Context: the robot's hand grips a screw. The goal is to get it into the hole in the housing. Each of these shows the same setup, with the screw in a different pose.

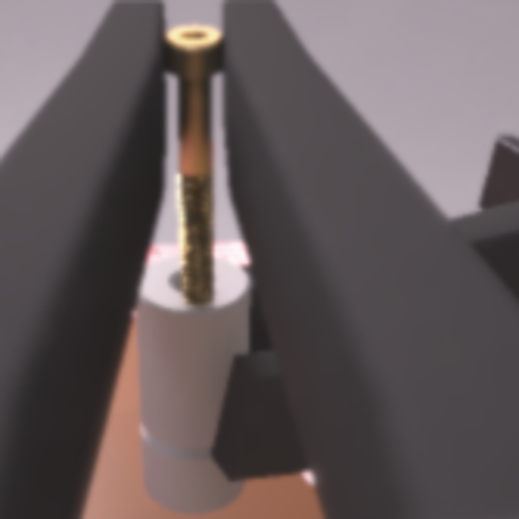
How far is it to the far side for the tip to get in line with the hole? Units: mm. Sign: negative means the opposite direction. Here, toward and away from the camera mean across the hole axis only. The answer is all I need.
4

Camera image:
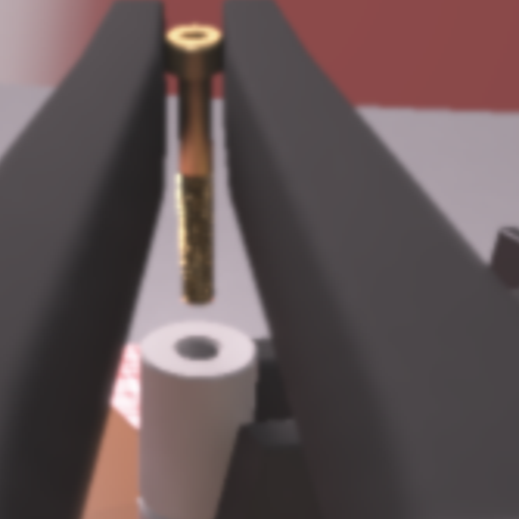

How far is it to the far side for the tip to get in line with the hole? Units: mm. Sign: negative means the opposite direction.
-2

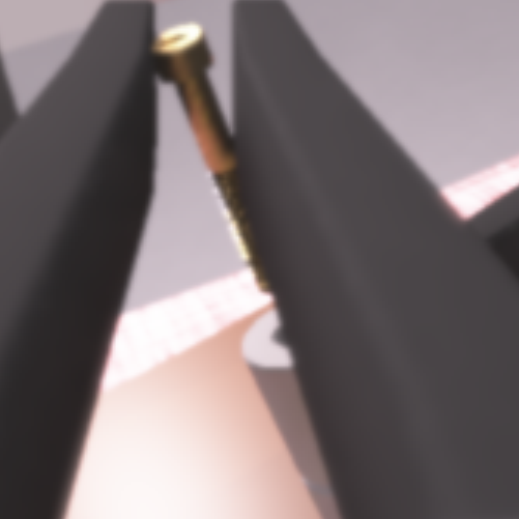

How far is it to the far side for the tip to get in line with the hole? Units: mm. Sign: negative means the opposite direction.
1

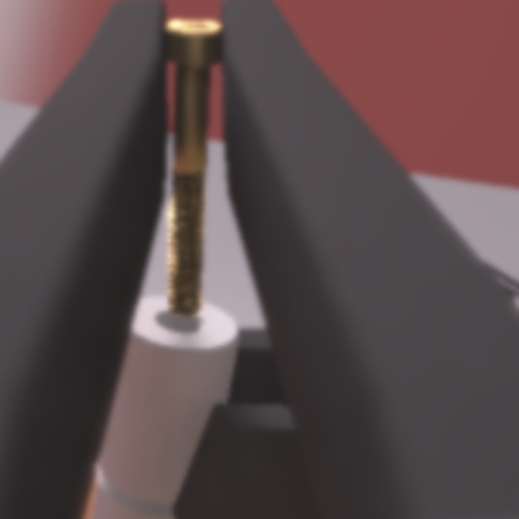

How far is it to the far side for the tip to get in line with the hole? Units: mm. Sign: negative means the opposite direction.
1

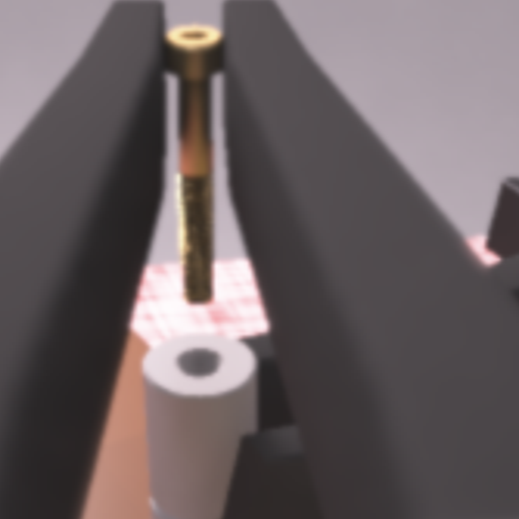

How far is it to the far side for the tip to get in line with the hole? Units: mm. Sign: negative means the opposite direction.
0

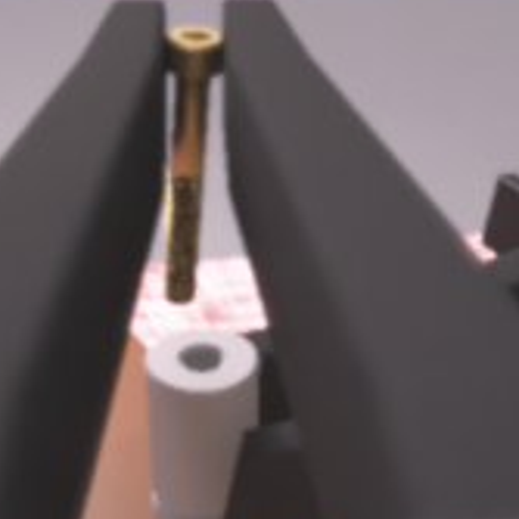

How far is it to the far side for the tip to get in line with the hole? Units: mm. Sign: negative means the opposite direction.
0

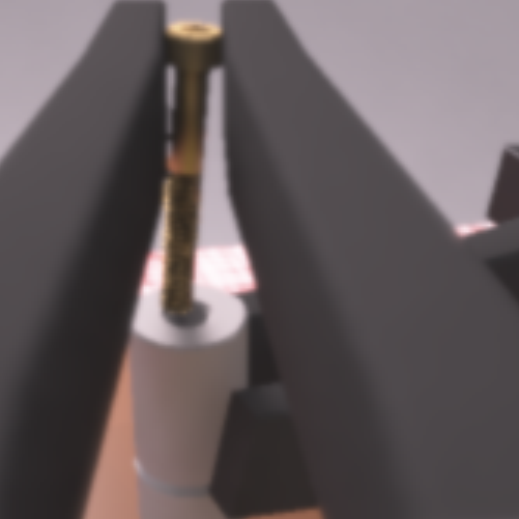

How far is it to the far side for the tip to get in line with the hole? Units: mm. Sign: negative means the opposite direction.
0

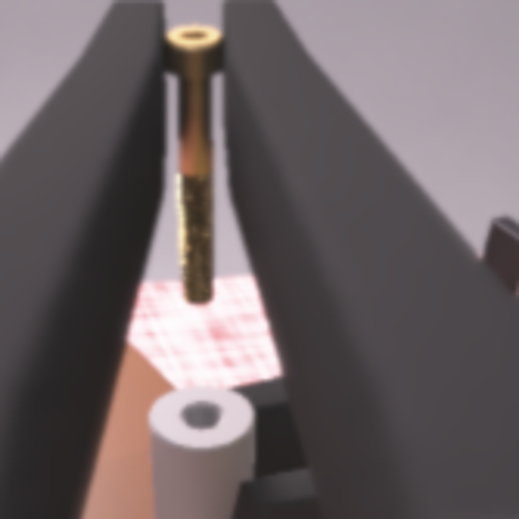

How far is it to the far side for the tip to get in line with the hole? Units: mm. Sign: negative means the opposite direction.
5
